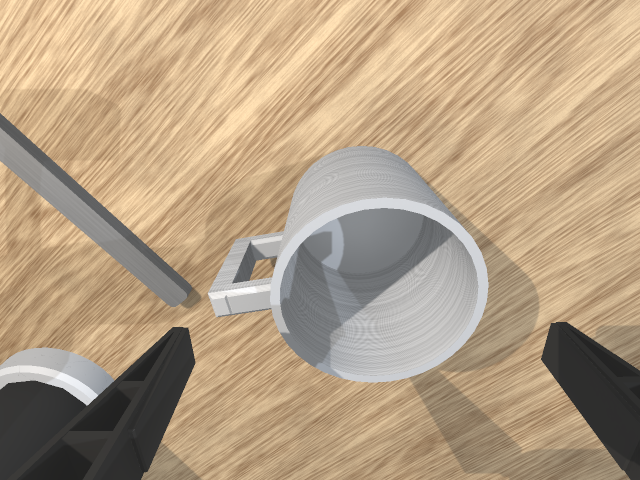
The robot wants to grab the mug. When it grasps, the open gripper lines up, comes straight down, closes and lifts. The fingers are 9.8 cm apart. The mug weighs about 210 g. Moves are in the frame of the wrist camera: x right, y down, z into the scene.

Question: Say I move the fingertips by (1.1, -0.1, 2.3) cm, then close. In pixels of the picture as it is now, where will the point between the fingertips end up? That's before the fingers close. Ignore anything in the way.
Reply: (389, 321)

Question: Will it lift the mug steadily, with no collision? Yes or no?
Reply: No

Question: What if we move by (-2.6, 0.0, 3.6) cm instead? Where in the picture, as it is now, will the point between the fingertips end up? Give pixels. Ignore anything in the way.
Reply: (284, 316)

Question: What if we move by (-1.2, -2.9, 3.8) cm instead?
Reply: (322, 238)

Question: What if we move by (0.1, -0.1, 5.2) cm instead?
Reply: (352, 306)

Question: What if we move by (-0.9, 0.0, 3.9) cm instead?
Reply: (331, 315)

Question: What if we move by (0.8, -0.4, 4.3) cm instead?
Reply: (372, 303)

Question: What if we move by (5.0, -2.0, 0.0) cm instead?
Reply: (545, 270)

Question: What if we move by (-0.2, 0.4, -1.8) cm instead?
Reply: (369, 383)

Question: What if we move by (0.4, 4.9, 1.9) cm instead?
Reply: (372, 477)
